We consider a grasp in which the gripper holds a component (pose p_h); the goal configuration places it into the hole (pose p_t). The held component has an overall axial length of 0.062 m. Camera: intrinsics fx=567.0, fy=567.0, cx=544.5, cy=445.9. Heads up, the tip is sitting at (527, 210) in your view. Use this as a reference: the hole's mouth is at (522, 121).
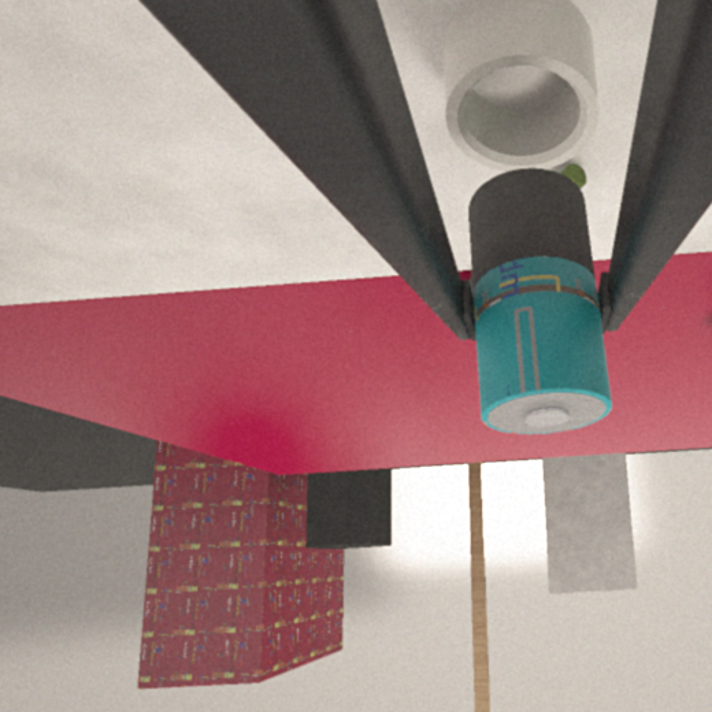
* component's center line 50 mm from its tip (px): (543, 374)
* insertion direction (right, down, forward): [-0.06, -0.98, 0.20]
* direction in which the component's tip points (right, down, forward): [-0.09, -0.96, 0.28]
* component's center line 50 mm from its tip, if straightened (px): (536, 380)
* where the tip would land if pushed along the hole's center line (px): (522, 125)
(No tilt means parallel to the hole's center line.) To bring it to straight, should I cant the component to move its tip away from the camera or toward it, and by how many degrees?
Tip toward the camera, 4.7°
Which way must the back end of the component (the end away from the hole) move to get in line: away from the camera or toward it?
Away from the camera
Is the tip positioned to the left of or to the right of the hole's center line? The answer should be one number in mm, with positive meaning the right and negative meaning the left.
-0.2
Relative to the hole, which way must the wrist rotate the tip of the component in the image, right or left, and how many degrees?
Right, 2.0 degrees
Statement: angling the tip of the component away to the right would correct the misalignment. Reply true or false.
true
